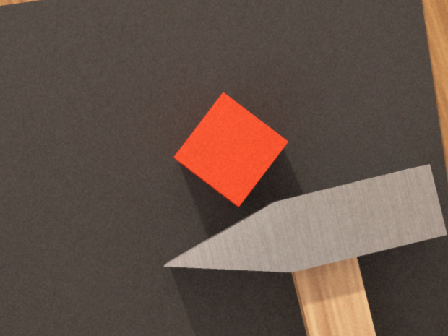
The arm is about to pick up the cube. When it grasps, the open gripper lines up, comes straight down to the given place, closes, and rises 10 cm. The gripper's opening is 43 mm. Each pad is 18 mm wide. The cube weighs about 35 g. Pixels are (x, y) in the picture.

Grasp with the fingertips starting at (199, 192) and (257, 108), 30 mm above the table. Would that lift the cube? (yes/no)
yes
